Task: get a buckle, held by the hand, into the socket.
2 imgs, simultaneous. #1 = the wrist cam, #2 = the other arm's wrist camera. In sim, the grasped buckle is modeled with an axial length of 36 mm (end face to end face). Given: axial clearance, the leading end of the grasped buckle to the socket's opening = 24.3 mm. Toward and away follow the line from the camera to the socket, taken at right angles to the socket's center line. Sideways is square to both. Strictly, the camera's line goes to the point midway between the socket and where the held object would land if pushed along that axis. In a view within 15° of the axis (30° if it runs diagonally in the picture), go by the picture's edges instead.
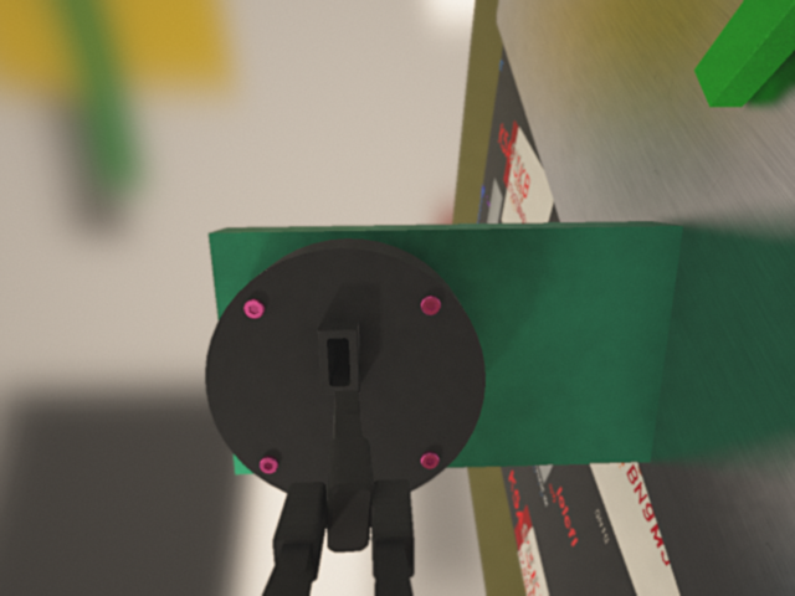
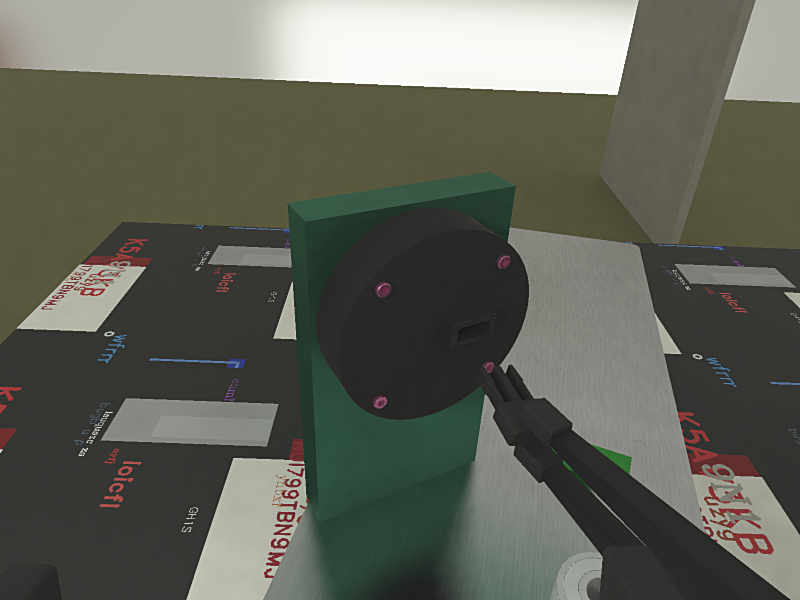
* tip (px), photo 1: (345, 412)
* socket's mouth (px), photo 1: (338, 362)
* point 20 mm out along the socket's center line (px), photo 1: (332, 389)
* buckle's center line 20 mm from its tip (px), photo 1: (347, 464)
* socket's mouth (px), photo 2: (473, 331)
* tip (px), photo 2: (494, 371)
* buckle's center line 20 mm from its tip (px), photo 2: (515, 405)
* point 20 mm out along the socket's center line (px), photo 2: (499, 355)
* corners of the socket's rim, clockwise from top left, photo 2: (458, 329), (490, 320), (488, 333), (456, 342)
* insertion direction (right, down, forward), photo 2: [-0.47, -0.48, 0.74]
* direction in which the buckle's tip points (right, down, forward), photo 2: [-0.30, -0.60, 0.74]
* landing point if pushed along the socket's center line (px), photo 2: (463, 341)
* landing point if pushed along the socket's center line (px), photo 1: (351, 376)
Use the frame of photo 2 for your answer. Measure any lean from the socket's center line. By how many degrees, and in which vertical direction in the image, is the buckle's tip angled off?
12° up
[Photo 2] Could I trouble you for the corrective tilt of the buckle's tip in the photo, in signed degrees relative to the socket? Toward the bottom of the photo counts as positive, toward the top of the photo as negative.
+12°
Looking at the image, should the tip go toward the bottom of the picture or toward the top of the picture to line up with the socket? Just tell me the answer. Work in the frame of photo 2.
up
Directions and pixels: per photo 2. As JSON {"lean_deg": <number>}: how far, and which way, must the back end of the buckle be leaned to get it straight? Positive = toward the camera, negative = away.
{"lean_deg": -2}
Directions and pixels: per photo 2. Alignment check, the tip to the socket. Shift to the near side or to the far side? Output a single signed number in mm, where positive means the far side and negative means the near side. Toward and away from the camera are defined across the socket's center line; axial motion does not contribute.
0.3
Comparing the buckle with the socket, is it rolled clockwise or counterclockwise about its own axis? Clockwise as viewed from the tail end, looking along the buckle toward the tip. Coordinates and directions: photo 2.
clockwise
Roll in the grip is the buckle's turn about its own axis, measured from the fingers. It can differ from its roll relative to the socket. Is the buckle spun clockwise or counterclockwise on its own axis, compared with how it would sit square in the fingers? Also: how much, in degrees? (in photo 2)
6 degrees clockwise
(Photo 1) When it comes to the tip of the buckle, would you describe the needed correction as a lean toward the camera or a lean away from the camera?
Away
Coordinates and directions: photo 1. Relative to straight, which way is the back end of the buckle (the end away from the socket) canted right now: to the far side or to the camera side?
Far side
